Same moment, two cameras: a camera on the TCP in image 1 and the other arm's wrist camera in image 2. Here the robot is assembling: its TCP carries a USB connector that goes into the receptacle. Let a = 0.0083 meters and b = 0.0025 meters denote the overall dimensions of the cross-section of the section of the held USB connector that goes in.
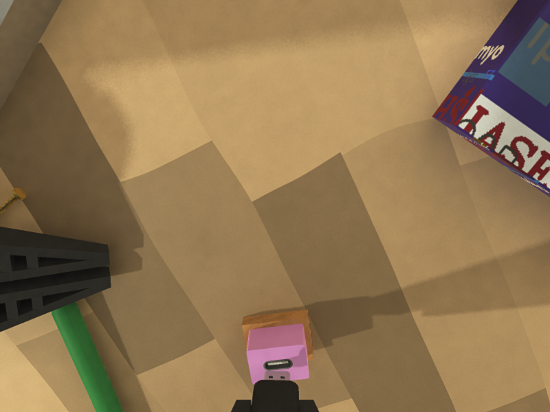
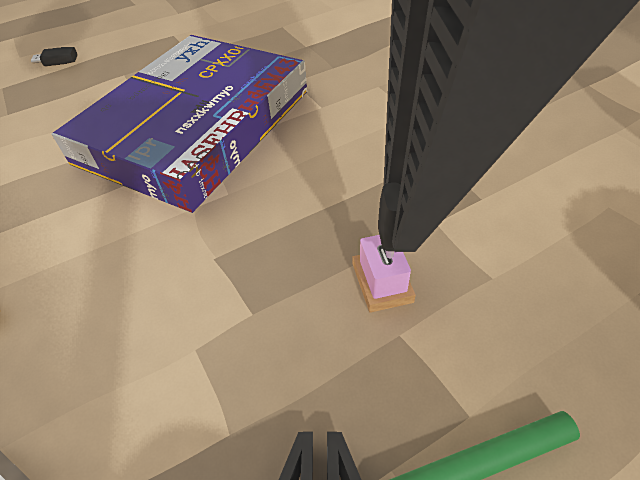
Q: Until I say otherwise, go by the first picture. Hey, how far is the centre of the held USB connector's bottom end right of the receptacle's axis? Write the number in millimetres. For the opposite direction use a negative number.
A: -0.2
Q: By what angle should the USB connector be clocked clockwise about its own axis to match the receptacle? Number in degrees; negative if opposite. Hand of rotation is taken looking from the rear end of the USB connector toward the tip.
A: -8
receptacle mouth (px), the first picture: (278, 364)
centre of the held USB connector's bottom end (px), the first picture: (277, 373)
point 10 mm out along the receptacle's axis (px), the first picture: (277, 385)
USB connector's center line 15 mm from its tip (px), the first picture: (275, 408)
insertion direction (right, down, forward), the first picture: [0.02, -0.31, 0.95]
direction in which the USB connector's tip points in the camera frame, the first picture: [0.04, -0.31, 0.95]
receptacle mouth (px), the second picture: (384, 254)
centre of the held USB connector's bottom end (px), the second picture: (388, 249)
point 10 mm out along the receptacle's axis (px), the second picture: (386, 236)
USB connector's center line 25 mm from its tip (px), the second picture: (394, 199)
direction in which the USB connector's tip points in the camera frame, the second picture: [0.04, 0.63, 0.78]
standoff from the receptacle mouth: 3.1 mm
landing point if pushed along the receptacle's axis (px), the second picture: (387, 254)
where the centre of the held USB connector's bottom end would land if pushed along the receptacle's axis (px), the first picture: (277, 367)
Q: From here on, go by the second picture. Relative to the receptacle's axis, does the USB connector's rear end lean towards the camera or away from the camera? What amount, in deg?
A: towards, 1°
